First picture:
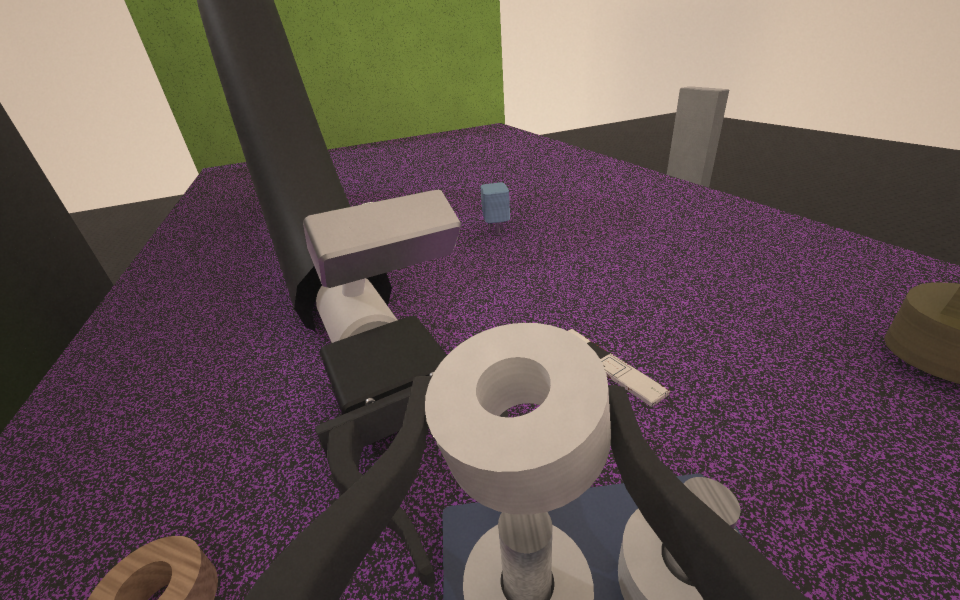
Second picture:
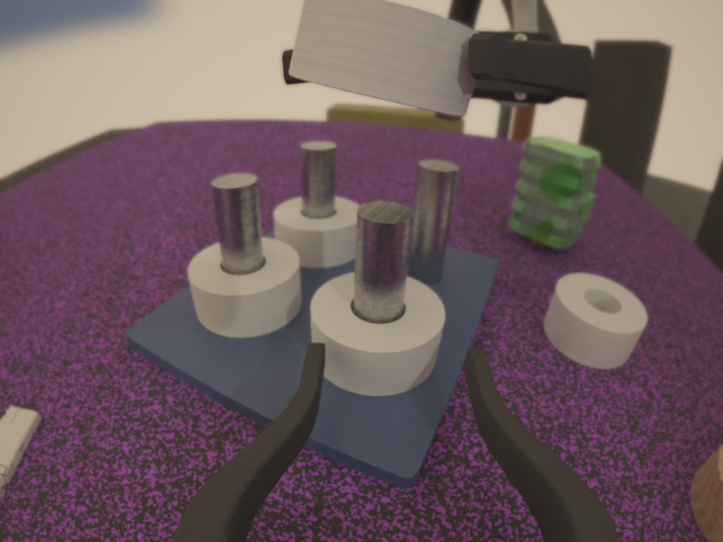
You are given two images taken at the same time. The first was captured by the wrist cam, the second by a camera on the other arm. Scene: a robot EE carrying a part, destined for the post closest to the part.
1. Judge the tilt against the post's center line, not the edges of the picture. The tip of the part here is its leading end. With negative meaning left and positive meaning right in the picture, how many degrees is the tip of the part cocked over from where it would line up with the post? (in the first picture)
8°
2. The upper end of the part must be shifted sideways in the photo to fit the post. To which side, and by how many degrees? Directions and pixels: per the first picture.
Right, 8°
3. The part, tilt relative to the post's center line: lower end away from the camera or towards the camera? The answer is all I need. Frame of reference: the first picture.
Away
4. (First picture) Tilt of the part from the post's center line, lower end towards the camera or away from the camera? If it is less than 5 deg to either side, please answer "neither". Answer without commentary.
Away
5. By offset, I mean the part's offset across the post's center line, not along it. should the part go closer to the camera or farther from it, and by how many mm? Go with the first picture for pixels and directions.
closer to the camera, 5.9 mm
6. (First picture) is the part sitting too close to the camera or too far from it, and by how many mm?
too far from the camera, 5.9 mm
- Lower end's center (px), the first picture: (525, 431)
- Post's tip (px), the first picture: (525, 525)
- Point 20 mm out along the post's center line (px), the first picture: (523, 483)
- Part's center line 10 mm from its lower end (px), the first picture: (518, 408)
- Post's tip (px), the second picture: (385, 211)
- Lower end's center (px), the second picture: (377, 91)
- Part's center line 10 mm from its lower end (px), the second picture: (387, 51)
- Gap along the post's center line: 33.5 mm
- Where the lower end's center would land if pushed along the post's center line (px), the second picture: (371, 217)
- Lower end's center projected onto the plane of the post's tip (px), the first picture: (527, 506)
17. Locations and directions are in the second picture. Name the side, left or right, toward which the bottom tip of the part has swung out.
left
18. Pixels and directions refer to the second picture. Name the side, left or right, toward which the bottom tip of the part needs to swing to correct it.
right
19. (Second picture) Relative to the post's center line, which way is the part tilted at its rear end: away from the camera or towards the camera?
Away
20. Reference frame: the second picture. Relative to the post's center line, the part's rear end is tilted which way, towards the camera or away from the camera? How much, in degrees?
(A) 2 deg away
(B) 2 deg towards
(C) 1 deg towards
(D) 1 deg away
A
